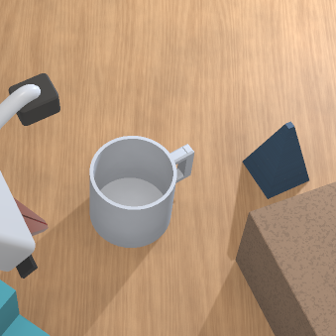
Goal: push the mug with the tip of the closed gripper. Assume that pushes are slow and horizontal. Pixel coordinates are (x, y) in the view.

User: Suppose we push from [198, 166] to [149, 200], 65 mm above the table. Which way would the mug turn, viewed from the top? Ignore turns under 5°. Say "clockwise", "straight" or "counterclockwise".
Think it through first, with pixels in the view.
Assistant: In the view, it goes mostly left.
The center of mass is at [136, 193]. Projected to the push's height, it's at [137, 175].
The push's line passes below the center of mass.
Pushing left, below the center of mass, turns it clockwise.
Answer: clockwise
